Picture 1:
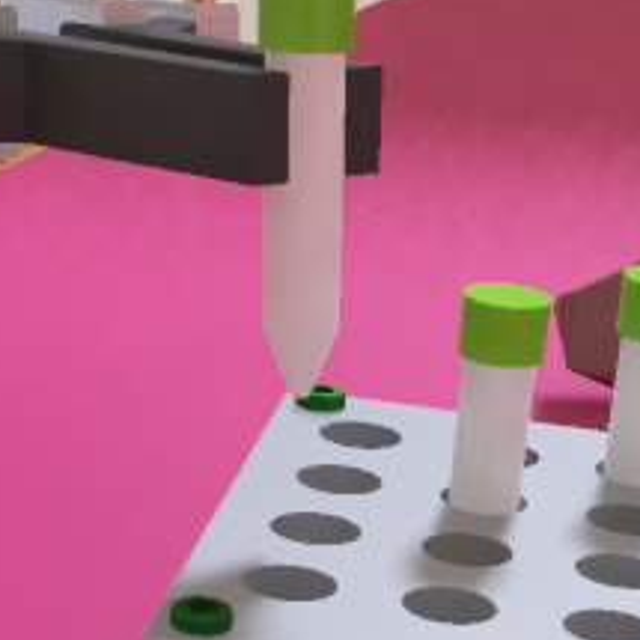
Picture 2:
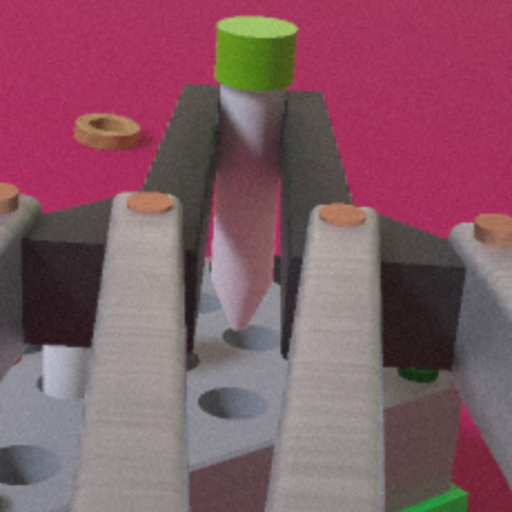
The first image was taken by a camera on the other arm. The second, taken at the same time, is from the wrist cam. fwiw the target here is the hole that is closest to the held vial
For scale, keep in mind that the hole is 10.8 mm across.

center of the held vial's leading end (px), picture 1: [299, 395]
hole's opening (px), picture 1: [315, 528]
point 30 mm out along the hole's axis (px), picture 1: [337, 272]
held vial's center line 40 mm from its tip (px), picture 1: [306, 25]
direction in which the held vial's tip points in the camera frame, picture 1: [-0.03, 0.90, 0.44]
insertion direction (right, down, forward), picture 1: [-0.10, 0.86, 0.51]
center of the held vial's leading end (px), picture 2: [238, 327]
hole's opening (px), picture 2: [232, 403]
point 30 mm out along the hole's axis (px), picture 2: [246, 217]
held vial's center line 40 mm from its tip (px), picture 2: [255, 62]
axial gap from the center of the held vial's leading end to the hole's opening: 14.6 mm
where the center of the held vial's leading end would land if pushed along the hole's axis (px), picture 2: [232, 417]
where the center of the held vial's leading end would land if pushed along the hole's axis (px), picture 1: [290, 516]
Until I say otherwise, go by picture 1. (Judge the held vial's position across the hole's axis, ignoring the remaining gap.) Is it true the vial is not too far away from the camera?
No
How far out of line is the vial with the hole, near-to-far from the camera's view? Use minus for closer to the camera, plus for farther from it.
+3.3 mm
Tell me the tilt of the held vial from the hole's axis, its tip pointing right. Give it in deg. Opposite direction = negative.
4
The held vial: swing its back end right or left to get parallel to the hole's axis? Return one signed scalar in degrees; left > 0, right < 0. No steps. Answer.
-4
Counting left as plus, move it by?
-3.1 mm
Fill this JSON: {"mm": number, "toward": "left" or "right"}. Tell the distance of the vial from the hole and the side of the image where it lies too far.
{"mm": 3.1, "toward": "left"}
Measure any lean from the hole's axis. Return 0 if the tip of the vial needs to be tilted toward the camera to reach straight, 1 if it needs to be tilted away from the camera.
1
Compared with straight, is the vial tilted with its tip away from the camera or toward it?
It's tilted with its tip toward the camera.
